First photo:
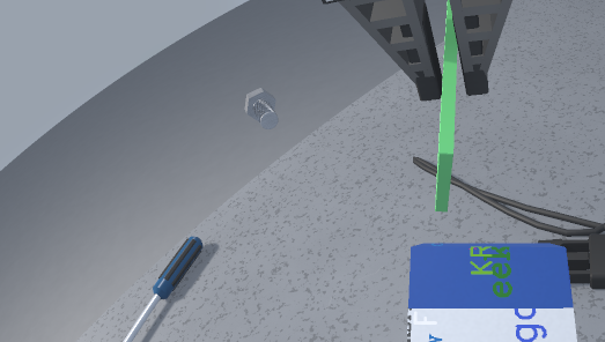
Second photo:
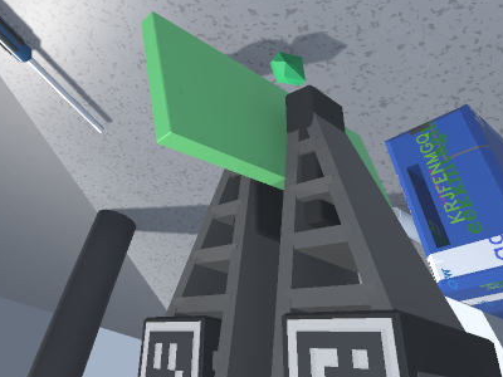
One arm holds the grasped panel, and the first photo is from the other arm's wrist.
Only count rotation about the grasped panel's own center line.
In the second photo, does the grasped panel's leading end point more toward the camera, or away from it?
away

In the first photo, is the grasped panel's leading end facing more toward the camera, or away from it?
toward

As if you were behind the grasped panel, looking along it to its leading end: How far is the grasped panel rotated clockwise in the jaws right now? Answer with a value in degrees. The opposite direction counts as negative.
-12

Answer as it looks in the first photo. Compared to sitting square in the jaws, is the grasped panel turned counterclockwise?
no
